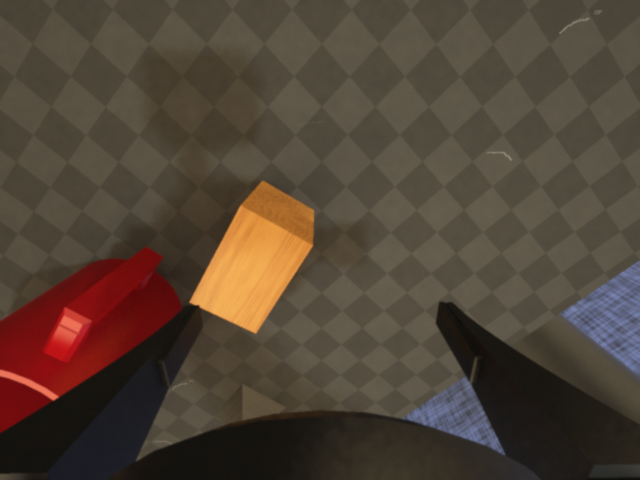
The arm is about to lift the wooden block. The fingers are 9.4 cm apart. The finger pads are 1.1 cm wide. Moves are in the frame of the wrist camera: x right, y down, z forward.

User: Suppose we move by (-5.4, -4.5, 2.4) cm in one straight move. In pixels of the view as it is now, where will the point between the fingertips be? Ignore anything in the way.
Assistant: (205, 207)

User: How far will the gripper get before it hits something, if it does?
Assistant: All the way

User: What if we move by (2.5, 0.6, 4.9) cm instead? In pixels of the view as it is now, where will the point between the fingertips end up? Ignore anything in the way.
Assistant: (363, 303)

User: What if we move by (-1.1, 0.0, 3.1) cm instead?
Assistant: (297, 299)

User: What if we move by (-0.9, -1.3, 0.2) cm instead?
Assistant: (296, 281)

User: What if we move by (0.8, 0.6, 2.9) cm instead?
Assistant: (336, 311)

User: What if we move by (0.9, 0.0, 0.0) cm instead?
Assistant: (342, 313)

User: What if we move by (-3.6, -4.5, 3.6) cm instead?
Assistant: (250, 210)

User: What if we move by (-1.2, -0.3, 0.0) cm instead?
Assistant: (288, 307)

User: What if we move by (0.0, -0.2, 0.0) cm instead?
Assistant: (319, 307)
